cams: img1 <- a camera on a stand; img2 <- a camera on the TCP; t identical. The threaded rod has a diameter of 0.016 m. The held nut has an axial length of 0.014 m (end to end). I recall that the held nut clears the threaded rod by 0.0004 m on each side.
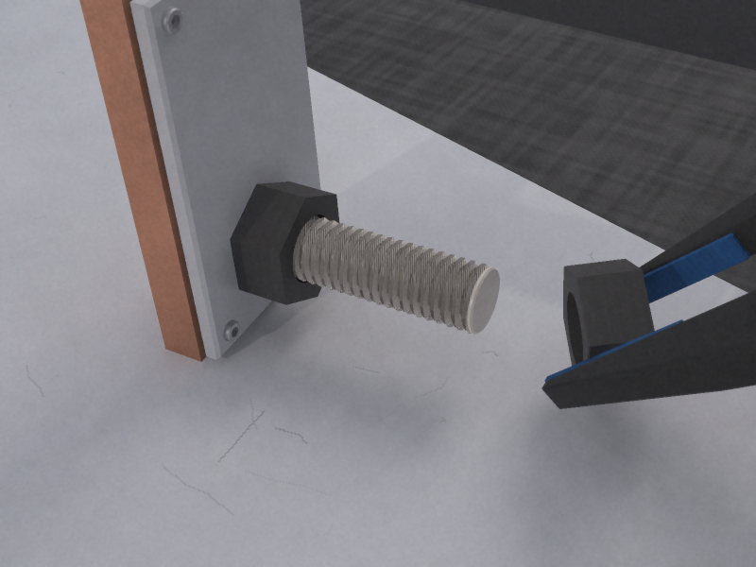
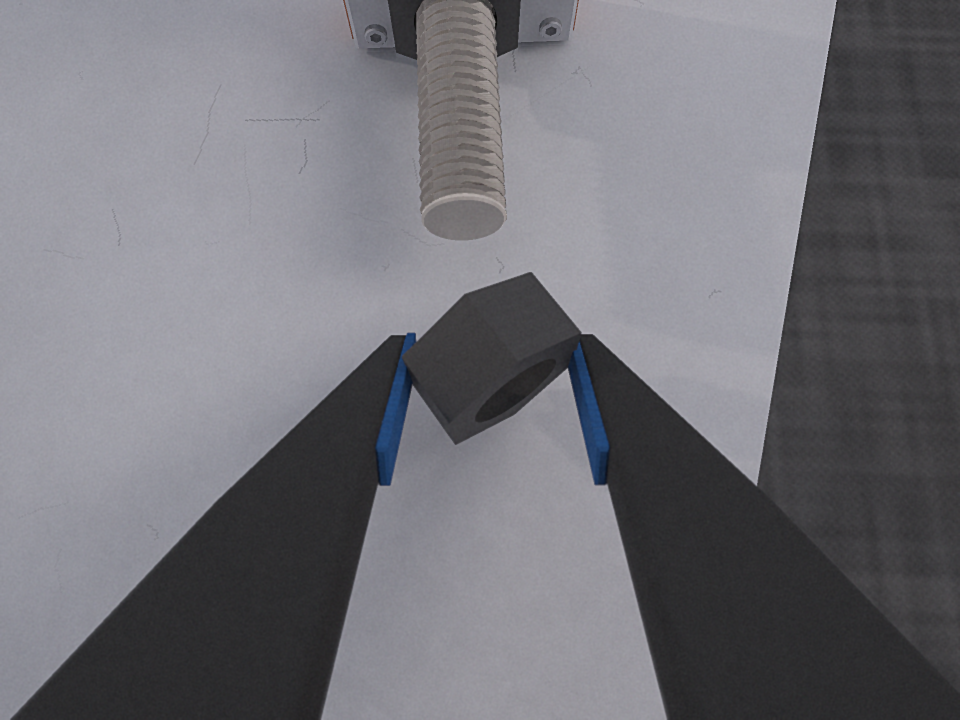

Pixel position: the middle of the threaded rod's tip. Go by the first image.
(486, 301)
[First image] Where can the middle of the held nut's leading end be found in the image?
(574, 330)
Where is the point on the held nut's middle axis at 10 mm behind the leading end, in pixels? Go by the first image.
(621, 325)
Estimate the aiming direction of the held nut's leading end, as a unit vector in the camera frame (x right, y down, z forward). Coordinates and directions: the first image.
[-0.99, 0.12, 0.01]
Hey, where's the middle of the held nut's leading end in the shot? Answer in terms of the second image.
(469, 329)
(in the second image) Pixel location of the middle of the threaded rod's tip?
(464, 221)
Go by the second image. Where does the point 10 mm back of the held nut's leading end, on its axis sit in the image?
(503, 374)
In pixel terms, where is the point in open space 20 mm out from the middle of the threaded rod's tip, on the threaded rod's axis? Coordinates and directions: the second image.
(468, 324)
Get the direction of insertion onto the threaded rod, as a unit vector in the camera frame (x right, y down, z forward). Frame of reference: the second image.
[-0.04, -0.95, 0.31]
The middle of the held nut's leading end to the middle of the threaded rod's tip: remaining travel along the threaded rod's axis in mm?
20.6 mm
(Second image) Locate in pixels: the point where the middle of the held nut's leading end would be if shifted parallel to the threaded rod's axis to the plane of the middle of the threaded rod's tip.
(464, 223)
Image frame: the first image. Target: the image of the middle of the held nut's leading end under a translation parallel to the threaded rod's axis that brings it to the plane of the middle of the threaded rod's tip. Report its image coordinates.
(486, 304)
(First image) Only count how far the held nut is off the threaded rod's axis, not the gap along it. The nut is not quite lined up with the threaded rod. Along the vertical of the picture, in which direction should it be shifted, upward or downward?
Upward
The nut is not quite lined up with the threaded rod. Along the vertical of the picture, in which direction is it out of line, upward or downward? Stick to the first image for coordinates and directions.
Downward
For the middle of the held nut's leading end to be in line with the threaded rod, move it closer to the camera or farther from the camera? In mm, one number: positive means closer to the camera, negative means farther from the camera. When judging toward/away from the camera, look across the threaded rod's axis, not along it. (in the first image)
0.7
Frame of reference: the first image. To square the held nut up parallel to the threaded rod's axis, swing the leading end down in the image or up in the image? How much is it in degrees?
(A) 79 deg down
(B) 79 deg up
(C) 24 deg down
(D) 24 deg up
D
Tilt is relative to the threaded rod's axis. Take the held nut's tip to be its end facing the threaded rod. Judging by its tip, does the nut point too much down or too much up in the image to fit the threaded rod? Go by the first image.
down
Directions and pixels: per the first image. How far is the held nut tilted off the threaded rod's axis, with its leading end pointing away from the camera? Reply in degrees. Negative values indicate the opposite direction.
-23
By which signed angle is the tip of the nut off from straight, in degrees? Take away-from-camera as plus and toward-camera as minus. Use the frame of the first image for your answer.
-23°
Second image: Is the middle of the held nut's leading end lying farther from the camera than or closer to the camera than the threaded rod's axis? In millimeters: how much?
farther, 0.9 mm
